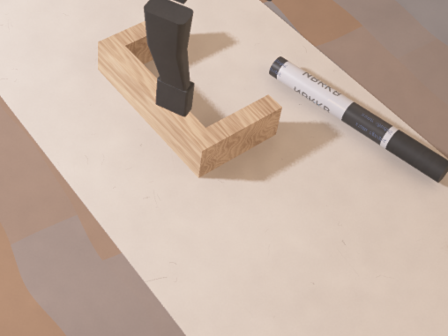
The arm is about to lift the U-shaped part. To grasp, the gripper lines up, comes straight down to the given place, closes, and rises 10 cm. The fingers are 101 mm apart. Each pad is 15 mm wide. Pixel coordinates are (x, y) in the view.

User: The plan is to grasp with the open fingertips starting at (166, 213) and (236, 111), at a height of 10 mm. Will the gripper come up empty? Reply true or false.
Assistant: false
